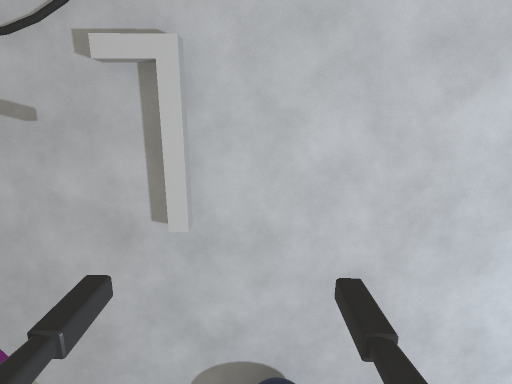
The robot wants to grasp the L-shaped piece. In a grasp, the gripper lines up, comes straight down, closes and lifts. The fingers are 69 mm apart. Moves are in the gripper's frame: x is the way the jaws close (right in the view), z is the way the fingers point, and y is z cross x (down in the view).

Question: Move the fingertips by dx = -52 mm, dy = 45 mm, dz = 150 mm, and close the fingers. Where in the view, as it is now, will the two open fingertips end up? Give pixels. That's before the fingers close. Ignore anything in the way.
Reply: (136, 232) and (220, 234)

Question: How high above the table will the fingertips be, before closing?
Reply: 11 mm

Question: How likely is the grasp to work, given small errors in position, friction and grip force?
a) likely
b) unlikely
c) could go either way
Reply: c

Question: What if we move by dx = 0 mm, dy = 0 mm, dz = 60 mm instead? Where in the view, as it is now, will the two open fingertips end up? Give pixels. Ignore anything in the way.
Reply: (166, 220) and (303, 222)

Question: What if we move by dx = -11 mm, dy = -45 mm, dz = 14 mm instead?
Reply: (85, 135) and (301, 139)

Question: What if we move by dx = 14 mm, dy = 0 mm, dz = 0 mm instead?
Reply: (158, 286) and (379, 289)
